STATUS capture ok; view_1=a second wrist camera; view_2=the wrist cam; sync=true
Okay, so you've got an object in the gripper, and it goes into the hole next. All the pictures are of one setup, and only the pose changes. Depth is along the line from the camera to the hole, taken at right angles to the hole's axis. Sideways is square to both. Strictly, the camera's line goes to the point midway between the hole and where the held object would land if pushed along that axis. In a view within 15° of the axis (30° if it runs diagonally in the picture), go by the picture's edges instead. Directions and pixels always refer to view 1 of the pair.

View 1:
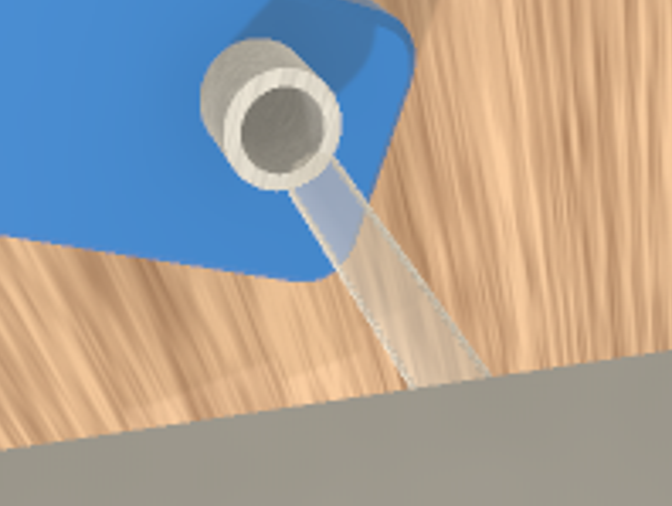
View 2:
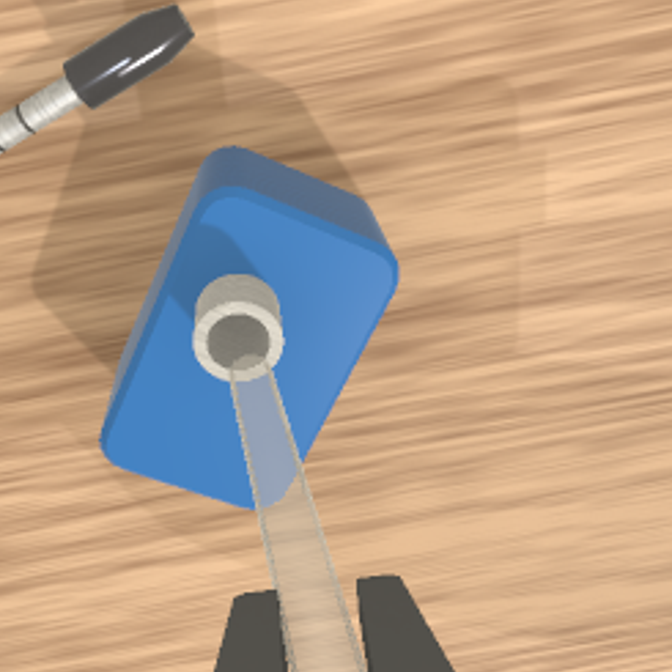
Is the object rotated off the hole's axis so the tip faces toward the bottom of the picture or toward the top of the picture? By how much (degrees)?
6 deg up

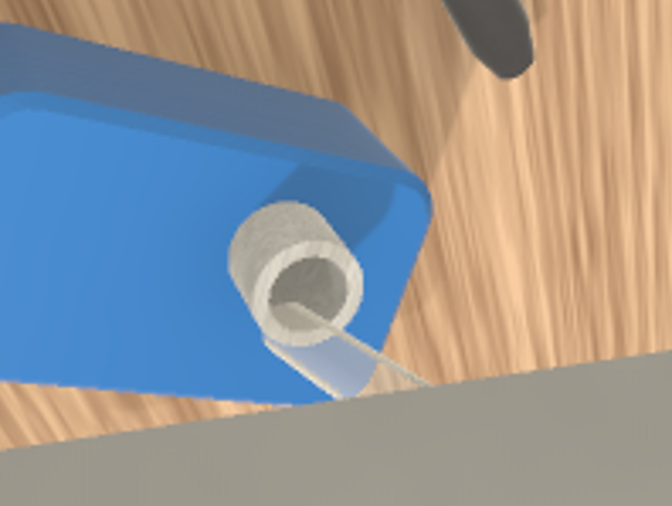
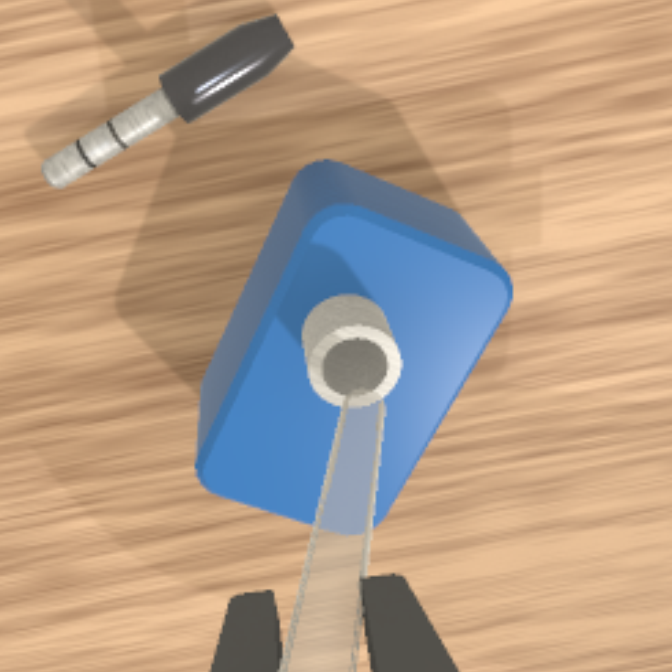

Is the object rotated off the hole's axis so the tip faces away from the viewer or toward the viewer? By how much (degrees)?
9 deg away

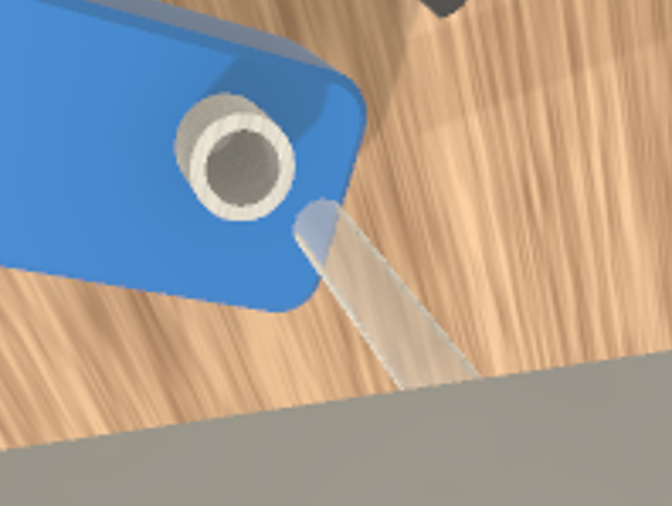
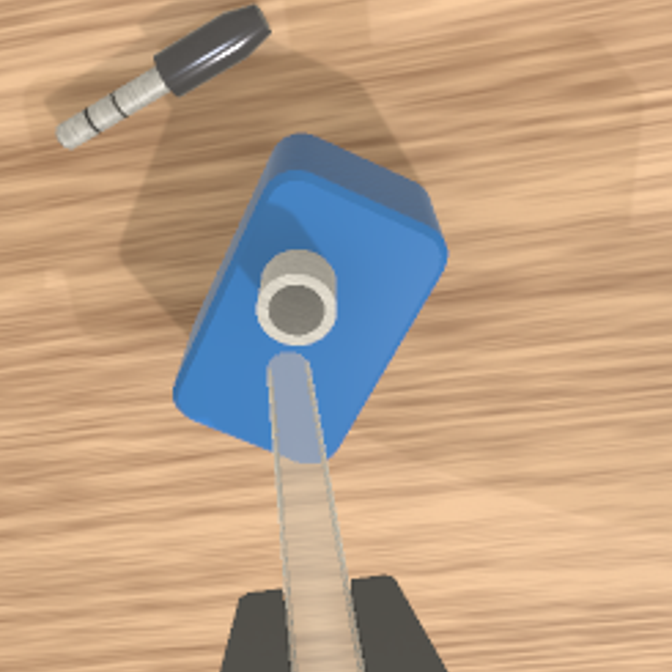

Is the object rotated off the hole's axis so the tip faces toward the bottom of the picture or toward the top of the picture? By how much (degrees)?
6 deg up
